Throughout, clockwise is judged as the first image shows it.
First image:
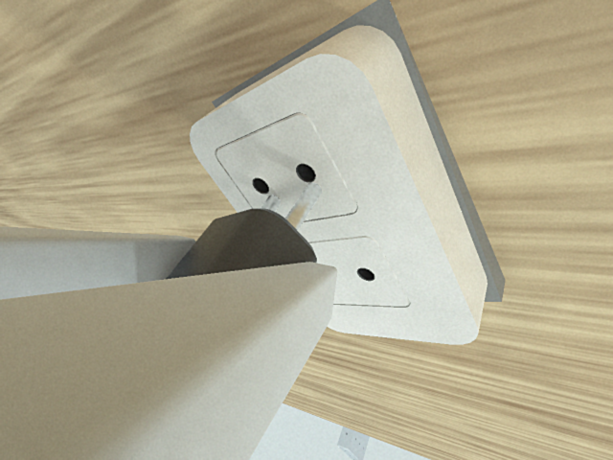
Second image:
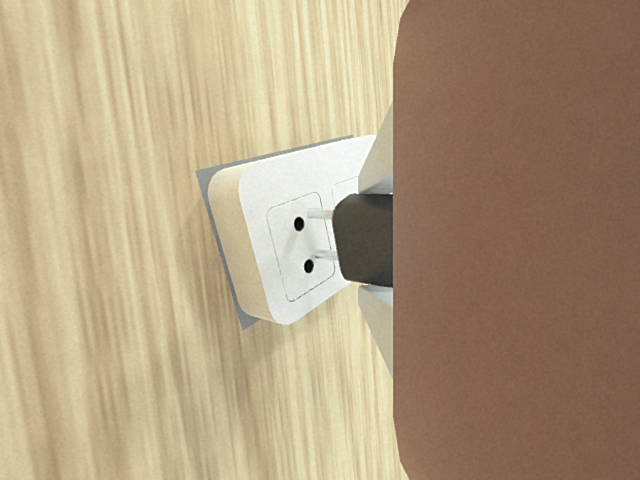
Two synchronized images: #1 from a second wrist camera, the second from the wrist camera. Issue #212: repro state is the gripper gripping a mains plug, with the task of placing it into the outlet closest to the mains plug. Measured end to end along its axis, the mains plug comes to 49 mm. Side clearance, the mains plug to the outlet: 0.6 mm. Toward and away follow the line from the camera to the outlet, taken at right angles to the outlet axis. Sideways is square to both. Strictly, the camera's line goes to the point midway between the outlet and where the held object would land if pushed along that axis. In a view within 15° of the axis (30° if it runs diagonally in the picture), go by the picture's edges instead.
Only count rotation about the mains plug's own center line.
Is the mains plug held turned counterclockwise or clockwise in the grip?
counterclockwise
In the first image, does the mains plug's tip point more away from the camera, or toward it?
away
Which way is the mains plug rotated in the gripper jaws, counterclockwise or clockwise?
counterclockwise
